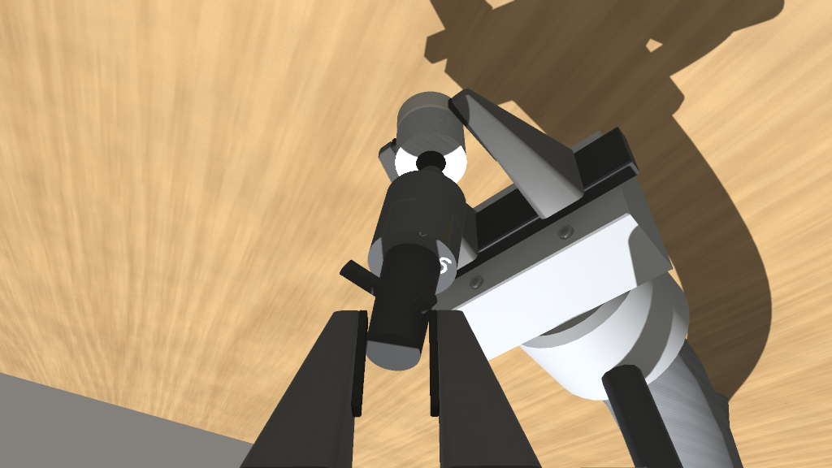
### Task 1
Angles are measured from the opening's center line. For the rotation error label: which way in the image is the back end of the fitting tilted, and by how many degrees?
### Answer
Left, 8°
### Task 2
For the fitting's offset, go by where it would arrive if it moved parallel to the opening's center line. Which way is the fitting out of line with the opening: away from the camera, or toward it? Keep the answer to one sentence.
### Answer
It is out of line toward the camera.
